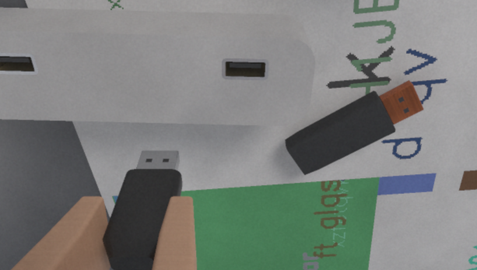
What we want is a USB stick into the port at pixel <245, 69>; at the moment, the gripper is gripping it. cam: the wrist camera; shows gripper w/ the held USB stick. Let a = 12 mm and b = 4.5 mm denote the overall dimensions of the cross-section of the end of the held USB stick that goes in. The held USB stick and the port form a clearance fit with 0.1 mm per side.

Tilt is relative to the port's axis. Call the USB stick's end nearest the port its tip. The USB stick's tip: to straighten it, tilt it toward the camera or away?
Away, by 2°.

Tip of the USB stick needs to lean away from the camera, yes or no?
Yes

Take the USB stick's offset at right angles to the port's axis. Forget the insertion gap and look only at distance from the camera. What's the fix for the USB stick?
Move it toward the camera.

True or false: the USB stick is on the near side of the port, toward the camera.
False

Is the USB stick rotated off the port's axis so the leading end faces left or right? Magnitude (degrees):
Left, 1 degree

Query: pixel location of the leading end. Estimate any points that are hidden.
(161, 155)

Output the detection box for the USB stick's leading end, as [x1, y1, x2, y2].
[141, 150, 179, 161]

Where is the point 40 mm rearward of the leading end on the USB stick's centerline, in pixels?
(136, 248)

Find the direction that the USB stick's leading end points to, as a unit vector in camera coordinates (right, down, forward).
[0.00, -0.62, 0.79]

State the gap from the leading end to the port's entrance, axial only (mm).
8 mm

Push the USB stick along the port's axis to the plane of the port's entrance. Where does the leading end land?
(165, 143)
